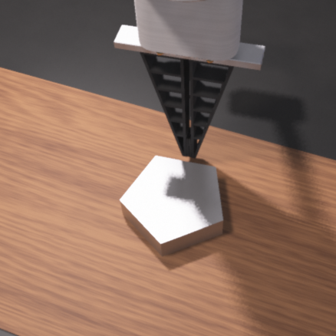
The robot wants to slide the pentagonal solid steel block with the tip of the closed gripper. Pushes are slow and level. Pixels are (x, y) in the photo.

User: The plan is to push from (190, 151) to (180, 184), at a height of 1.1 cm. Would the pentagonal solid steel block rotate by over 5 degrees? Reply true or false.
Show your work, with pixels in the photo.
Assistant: In the photo, it goes mostly down.
The center of mass is at (175, 203).
The push's line passes through the center of mass.
Pushing down, through the center of mass, slides it with almost no turn.
Answer: false
